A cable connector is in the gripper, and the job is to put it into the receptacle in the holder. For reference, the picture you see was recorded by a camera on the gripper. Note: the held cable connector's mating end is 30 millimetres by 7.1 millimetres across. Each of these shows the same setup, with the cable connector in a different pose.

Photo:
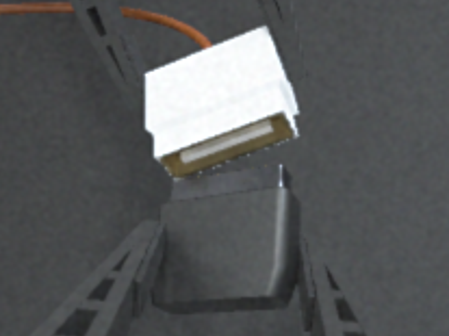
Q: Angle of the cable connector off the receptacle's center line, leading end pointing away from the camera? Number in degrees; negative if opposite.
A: -11
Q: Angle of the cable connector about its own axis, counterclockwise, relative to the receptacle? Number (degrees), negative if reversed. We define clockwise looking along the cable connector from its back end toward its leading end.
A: 4
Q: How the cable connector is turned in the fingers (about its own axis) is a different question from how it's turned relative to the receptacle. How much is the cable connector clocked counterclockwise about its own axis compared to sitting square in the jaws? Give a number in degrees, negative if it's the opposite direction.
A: 28
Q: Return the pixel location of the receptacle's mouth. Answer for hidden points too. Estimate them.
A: [227, 146]

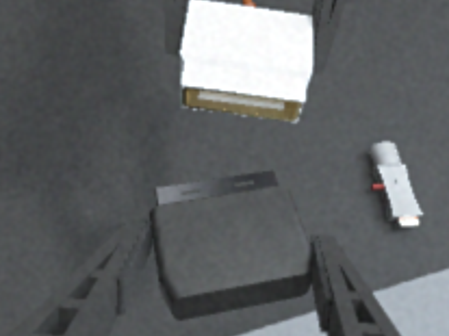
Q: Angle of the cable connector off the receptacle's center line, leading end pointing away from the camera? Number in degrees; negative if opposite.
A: 14
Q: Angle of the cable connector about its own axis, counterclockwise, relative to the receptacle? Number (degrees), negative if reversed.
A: 4
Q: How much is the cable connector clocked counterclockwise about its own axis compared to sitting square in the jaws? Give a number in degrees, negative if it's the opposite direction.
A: 1
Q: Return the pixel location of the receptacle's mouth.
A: [241, 104]

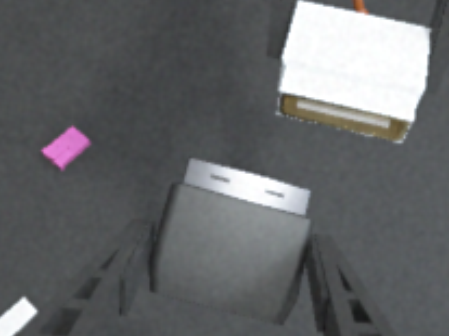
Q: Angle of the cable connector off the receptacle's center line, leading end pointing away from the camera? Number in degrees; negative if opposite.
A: -14
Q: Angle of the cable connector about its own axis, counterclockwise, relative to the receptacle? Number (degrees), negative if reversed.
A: -10
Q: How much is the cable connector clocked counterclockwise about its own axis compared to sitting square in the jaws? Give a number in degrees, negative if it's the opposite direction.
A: -8
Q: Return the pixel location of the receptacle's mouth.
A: [342, 117]

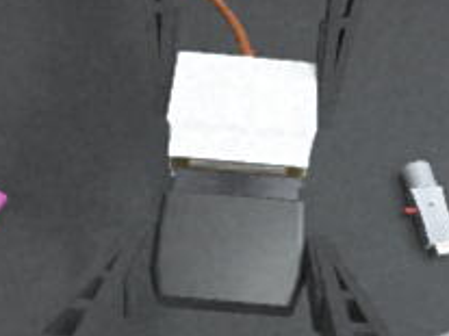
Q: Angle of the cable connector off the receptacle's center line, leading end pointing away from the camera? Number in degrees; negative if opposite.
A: 0
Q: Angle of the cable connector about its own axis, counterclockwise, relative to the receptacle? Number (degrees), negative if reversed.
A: 0
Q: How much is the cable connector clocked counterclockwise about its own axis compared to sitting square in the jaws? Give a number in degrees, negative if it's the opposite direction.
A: 0
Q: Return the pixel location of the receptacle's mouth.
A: [237, 171]

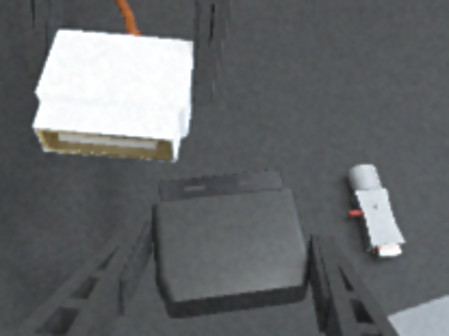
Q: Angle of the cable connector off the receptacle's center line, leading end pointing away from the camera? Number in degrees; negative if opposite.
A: 7
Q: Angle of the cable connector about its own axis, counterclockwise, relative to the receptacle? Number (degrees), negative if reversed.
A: 0
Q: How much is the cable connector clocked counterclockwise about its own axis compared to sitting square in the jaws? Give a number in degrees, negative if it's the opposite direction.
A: 1
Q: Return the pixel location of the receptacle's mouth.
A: [106, 145]

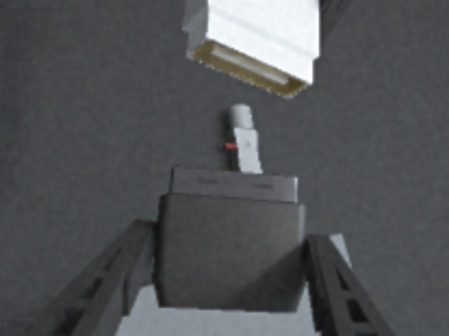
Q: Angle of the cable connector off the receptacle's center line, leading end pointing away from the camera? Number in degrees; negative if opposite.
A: -10
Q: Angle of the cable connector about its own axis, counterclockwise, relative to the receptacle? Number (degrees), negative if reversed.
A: 23
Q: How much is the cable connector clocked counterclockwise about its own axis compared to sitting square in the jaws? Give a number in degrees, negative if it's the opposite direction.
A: -9
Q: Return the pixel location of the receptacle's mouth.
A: [250, 70]

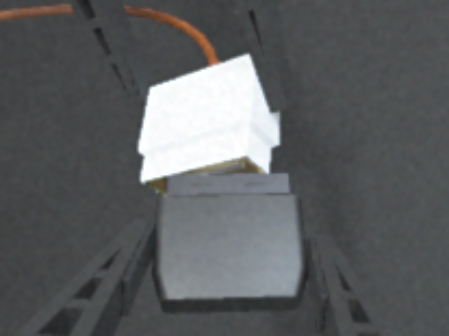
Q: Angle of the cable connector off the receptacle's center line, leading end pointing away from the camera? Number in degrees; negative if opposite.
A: 4
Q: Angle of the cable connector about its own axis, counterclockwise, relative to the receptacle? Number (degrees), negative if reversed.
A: -34
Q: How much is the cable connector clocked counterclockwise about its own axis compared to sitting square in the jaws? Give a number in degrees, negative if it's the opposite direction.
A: 0
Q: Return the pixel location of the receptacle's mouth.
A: [202, 177]

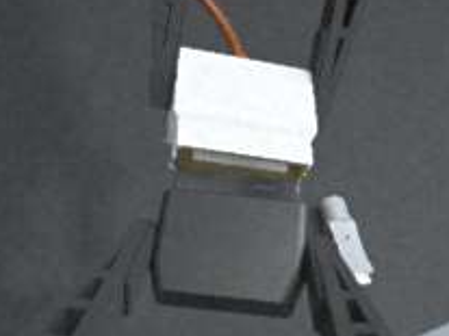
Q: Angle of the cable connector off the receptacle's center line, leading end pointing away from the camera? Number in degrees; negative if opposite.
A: -1
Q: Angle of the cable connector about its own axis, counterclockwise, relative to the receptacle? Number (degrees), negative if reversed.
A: 12
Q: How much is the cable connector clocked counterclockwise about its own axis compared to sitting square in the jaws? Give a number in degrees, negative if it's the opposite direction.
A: 0
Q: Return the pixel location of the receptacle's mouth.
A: [241, 166]
